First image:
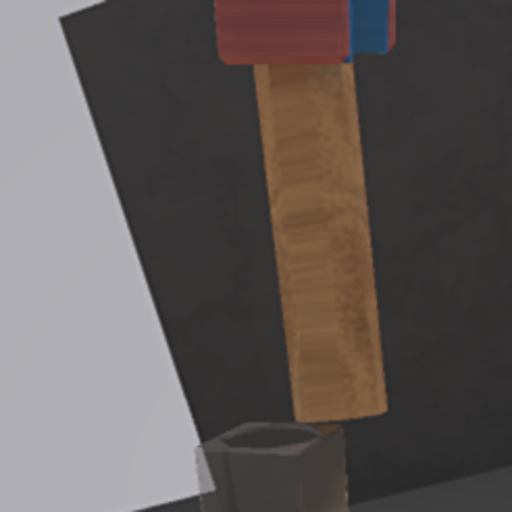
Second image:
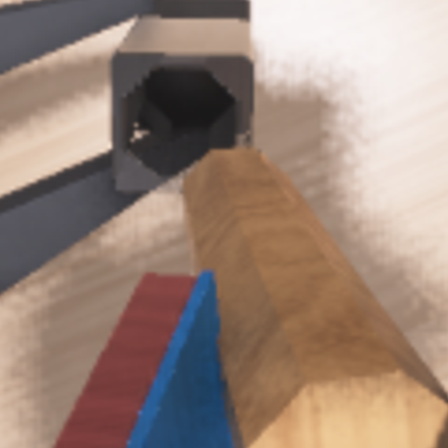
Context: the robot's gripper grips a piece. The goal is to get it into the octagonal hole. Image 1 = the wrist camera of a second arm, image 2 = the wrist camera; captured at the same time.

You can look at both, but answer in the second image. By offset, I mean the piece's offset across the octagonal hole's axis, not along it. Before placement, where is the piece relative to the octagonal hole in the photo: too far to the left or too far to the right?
It's too far to the right.

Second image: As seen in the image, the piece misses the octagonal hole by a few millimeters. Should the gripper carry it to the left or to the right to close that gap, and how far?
To the left, 8.4 mm

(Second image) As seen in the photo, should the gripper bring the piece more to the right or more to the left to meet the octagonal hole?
It should bring it more to the left.

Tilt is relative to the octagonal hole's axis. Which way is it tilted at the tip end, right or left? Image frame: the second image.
left

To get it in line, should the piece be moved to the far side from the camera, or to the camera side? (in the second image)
To the camera side, 8.9 mm.

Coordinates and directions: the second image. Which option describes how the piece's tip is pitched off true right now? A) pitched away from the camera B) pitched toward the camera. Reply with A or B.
A

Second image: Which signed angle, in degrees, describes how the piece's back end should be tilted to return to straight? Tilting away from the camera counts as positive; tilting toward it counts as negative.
+6°

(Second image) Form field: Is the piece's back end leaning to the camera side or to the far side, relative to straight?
The back end leans 6° to the camera side.
